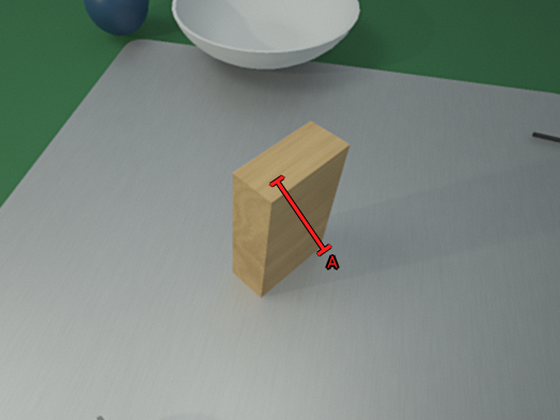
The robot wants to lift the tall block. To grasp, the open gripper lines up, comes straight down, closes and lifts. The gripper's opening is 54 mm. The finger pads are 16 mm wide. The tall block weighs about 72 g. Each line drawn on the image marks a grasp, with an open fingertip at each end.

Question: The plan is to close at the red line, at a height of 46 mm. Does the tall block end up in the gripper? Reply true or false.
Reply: true
